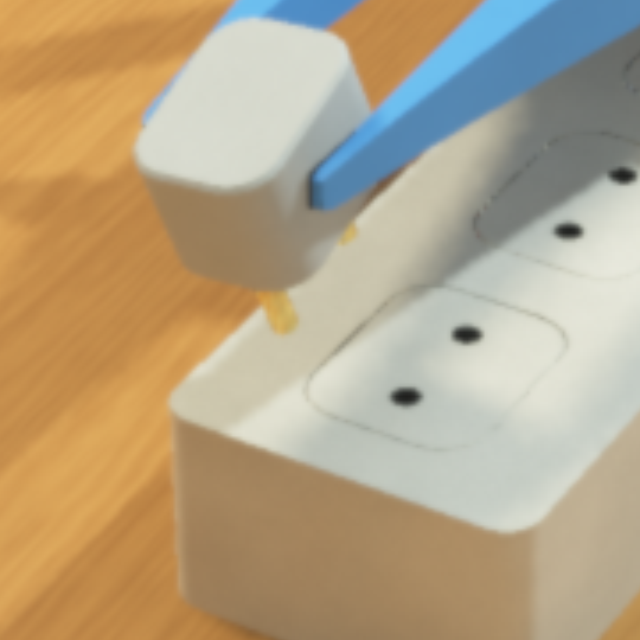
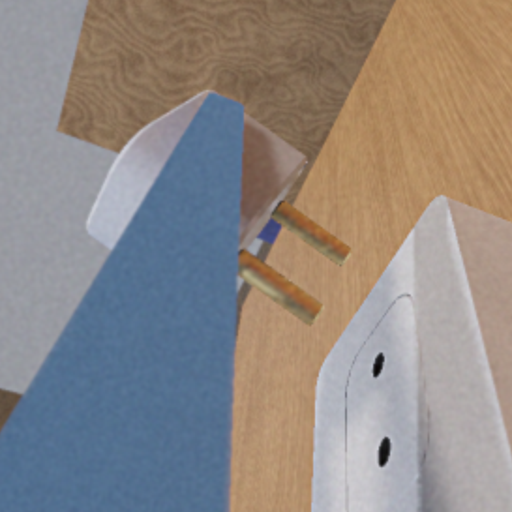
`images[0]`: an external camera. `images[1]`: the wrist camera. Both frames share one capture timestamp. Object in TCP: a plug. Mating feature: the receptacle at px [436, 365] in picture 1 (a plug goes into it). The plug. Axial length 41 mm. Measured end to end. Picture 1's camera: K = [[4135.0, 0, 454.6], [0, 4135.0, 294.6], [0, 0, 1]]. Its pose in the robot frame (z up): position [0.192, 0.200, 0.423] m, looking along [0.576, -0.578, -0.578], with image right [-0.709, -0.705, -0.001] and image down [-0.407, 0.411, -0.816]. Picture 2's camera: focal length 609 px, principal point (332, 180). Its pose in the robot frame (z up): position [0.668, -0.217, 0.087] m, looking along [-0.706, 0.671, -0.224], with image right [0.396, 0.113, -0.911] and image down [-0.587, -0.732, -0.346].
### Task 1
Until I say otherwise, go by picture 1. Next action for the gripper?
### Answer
Swing the plug's rear end 15° right and 13° away from the camera, pivoting on its tip. Move the plug 19 mm right and 1 mm away from the camera. Then push it straight in.
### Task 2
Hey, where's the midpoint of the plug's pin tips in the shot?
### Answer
(315, 281)
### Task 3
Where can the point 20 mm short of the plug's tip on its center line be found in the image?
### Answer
(279, 195)
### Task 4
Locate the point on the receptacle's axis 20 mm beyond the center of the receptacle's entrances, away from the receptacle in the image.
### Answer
(436, 261)
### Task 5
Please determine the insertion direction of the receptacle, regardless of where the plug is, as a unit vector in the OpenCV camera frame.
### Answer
[0.00, 0.82, 0.58]
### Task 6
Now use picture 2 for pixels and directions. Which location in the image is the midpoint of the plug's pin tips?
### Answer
(333, 285)
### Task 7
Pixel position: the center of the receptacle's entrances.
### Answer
(380, 405)
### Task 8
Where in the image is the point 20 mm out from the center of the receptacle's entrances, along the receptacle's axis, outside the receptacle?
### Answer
(283, 376)
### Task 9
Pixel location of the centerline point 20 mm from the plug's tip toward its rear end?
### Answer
(245, 222)
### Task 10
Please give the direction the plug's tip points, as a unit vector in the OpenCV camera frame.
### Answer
[0.81, 0.58, 0.01]
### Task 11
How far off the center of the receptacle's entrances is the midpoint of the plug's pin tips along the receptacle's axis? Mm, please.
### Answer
17 mm
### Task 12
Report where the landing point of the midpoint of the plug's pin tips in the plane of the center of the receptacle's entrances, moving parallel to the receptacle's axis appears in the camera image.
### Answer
(414, 312)
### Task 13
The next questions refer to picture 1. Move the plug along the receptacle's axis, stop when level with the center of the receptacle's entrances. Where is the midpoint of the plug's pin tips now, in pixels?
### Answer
(318, 369)
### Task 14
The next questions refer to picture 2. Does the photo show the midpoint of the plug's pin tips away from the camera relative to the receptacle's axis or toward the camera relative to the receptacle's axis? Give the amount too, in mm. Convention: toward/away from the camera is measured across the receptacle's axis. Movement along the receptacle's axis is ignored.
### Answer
toward, 4 mm
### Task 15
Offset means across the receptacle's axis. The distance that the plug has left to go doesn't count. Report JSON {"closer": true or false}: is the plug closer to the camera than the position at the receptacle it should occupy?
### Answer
{"closer": true}
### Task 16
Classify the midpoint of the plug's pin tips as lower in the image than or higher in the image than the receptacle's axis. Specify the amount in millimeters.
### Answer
higher, 18 mm
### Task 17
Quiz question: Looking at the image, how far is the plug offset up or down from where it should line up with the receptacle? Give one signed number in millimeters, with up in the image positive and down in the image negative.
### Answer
+18 mm
